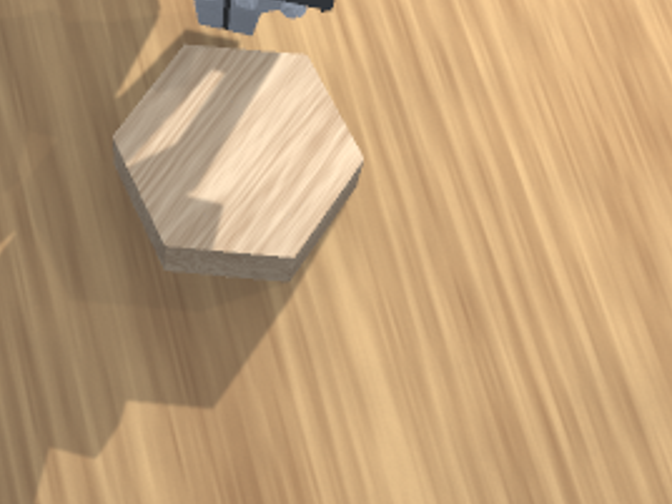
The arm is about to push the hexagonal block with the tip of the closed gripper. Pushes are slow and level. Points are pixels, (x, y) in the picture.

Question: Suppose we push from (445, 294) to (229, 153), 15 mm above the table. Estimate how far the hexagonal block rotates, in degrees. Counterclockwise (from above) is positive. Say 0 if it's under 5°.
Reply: 0

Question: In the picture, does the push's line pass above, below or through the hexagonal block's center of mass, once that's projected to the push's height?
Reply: Through it

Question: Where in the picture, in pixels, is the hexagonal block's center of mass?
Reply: (236, 162)

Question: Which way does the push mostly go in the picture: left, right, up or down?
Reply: left
